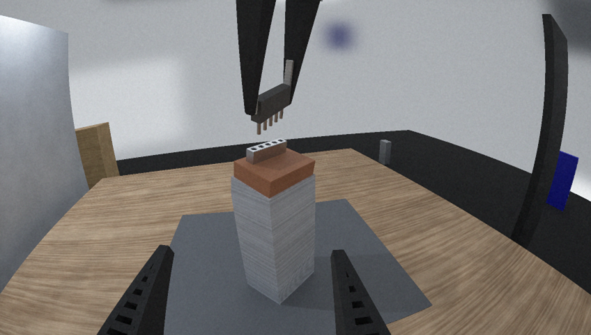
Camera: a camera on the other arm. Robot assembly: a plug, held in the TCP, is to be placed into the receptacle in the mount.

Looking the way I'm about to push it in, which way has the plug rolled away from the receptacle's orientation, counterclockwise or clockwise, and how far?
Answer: Counterclockwise, 10°.
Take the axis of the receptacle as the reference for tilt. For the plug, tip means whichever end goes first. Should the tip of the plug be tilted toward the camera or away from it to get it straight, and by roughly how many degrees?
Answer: Toward the camera, 14°
